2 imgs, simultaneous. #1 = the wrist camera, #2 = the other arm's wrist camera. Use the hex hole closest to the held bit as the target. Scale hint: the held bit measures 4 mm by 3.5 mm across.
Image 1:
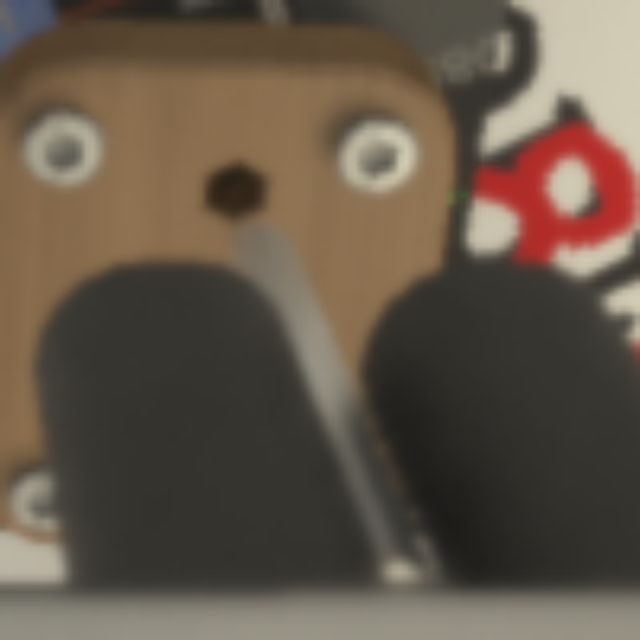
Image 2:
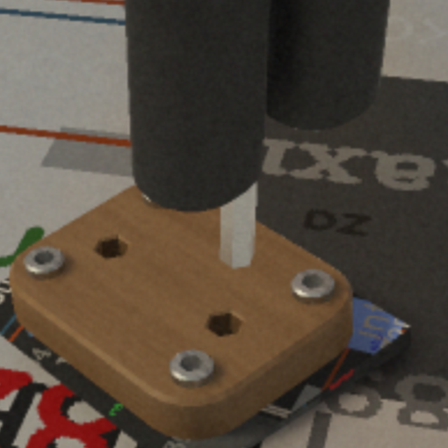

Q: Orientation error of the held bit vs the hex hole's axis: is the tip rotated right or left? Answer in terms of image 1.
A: left
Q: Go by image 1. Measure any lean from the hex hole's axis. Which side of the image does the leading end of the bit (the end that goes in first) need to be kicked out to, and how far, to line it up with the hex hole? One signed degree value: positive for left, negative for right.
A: -4.7°
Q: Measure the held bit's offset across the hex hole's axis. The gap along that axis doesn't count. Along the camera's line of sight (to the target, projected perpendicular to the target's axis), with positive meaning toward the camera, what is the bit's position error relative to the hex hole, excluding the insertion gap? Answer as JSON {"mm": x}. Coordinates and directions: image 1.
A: {"mm": 2.8}
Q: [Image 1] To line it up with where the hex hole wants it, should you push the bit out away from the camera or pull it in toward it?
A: Push out
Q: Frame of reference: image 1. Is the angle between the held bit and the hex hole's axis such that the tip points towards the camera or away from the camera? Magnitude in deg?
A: away, 7.5 degrees
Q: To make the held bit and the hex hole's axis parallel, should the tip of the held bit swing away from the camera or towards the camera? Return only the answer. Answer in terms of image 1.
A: towards
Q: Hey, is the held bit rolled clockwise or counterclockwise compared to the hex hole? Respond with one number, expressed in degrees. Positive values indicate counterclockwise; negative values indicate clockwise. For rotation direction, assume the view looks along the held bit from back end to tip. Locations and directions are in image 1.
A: 0.0
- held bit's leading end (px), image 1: (257, 248)
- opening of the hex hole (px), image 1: (235, 193)
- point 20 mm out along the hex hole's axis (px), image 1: (263, 362)
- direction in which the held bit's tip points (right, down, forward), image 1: [-0.03, -0.48, 0.88]
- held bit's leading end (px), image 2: (236, 257)
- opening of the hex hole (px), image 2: (225, 322)
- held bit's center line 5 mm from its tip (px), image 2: (237, 227)
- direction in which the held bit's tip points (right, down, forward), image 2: [0.06, 0.67, 0.74]
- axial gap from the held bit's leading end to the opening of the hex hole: 12.0 mm
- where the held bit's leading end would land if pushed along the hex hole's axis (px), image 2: (241, 334)
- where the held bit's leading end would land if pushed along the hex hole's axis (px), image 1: (240, 152)
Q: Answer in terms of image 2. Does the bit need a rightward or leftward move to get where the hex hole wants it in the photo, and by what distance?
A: Leftward, 1.9 mm
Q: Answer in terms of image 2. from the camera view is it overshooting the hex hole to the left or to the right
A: to the right
